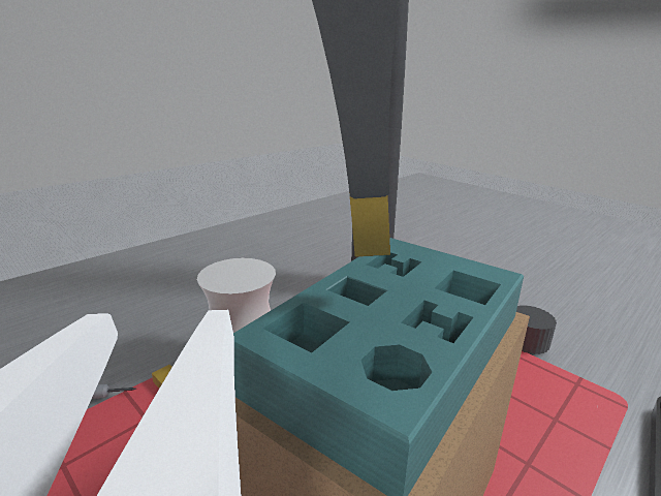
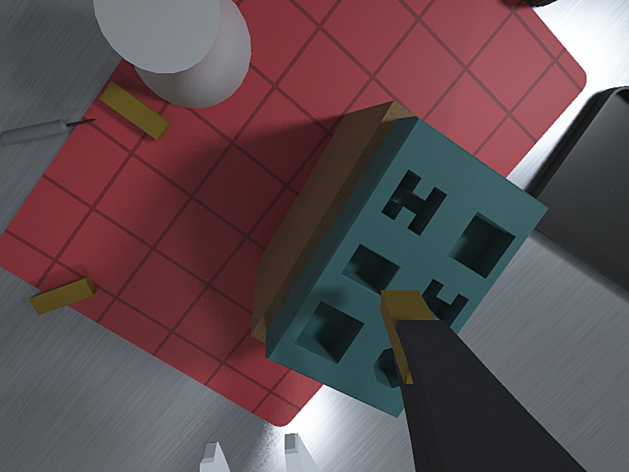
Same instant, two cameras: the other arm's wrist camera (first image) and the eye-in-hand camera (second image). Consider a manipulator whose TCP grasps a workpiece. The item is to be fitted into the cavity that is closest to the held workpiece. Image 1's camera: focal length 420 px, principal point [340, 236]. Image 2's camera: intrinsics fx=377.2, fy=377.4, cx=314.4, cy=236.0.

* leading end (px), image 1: [372, 251]
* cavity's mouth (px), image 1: [356, 289]
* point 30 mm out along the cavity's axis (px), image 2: [389, 295]
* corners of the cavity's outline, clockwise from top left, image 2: [360, 244], [399, 267], [380, 295], [340, 274]
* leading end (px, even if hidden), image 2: [398, 299]

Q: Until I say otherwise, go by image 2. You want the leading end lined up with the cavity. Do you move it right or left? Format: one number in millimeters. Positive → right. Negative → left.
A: -6.6
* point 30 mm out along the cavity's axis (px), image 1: [359, 233]

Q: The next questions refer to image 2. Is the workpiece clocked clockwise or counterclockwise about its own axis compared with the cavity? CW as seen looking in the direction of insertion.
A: counterclockwise

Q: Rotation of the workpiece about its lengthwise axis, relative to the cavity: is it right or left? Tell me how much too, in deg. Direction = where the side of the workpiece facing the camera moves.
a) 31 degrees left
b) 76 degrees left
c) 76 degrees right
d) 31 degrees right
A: a
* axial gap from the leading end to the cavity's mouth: 23.4 mm
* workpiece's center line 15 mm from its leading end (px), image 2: [406, 317]

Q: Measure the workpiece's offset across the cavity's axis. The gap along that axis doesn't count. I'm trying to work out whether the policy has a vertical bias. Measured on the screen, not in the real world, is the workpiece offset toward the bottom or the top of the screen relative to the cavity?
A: Bottom

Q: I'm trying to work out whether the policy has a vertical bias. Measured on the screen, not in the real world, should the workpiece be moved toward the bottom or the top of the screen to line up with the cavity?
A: Top
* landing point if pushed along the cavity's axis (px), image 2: [383, 279]
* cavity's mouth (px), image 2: [370, 270]

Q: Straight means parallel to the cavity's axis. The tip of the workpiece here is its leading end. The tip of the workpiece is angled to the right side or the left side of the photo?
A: It is angled to the right side.
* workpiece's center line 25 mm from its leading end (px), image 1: [369, 200]
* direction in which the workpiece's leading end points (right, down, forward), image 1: [0.09, 0.90, 0.42]
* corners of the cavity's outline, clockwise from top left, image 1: [327, 289], [346, 276], [386, 290], [367, 305]
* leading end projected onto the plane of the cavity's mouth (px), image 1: [370, 295]

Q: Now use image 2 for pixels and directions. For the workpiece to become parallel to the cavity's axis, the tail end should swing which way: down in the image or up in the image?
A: up

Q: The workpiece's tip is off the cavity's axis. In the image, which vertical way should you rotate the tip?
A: Down
